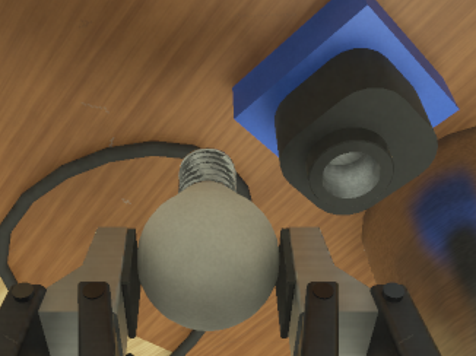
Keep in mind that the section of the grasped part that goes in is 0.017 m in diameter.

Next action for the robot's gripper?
Move the grasped part 0.0419 m to the right and 0.0101 m further from the camera. Then push it straight in.
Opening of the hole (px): (351, 176)
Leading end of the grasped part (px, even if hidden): (207, 169)
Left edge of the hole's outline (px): (321, 180)
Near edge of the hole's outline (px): (350, 152)
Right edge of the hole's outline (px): (380, 171)
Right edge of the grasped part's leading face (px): (232, 166)
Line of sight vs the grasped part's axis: 35.8°
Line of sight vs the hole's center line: 39.4°
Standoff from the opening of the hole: 0.0003 m
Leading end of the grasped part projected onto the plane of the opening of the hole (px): (207, 169)
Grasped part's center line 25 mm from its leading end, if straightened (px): (207, 226)
